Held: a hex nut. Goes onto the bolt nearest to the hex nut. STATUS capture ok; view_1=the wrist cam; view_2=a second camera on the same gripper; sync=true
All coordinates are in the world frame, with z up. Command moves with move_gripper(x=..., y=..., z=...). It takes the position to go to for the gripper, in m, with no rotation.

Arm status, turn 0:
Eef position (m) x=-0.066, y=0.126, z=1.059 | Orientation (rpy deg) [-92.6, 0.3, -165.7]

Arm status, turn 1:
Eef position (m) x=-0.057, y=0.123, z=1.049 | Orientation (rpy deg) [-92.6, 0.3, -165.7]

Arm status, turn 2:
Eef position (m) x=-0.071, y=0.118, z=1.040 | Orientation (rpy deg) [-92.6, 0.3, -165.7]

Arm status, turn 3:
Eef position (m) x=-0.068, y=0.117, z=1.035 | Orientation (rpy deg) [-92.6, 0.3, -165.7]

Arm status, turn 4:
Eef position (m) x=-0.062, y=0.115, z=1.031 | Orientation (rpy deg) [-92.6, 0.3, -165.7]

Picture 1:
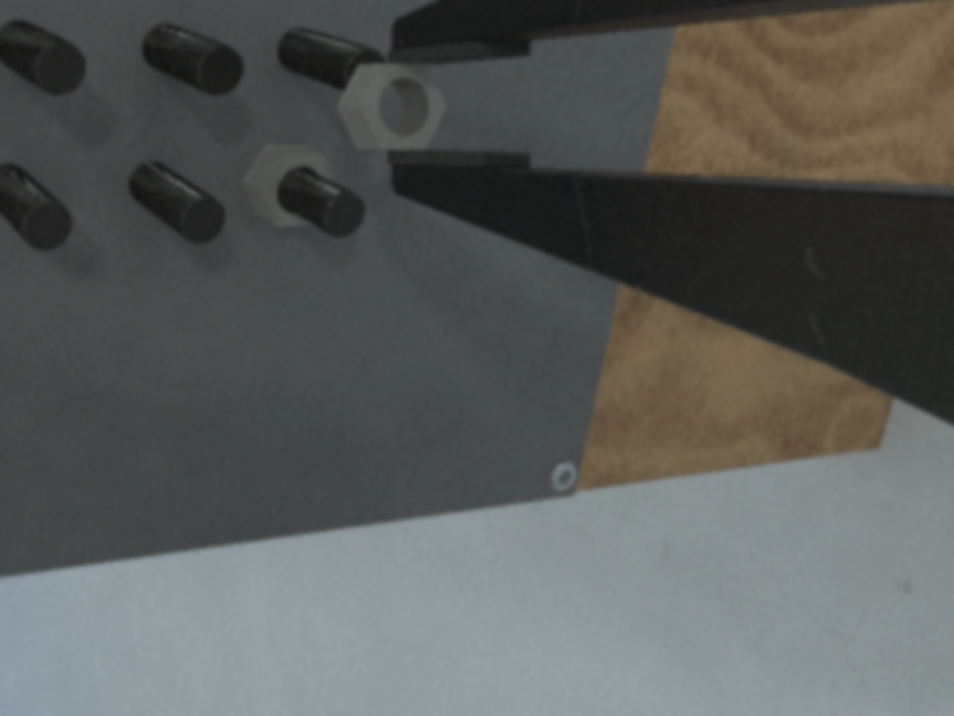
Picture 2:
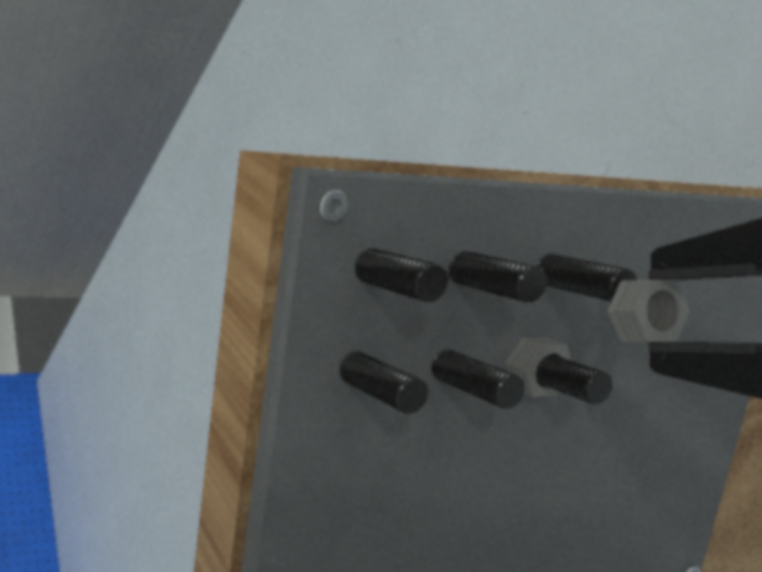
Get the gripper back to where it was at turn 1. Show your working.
Now at x=-0.062, y=0.115, z=1.031
Move by x=0.005, y=0.008, z=0.018
x: -0.062 + 0.005 = -0.057
y: 0.115 + 0.008 = 0.123
z: 1.031 + 0.018 = 1.049
So: move_gripper(x=-0.057, y=0.123, z=1.049)
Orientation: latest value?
[-92.6, 0.3, -165.7]
